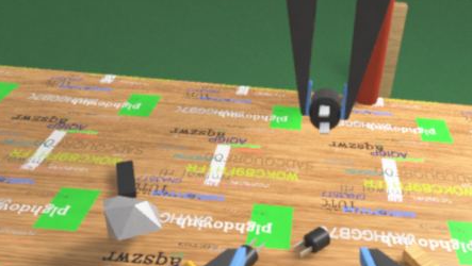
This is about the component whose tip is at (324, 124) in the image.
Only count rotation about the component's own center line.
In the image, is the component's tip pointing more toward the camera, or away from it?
toward

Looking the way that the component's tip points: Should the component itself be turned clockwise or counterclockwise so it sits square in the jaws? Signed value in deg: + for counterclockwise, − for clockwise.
6

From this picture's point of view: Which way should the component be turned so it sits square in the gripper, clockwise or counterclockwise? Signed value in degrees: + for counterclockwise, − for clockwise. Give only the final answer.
-6

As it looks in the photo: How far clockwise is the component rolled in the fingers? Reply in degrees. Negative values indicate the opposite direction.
-6
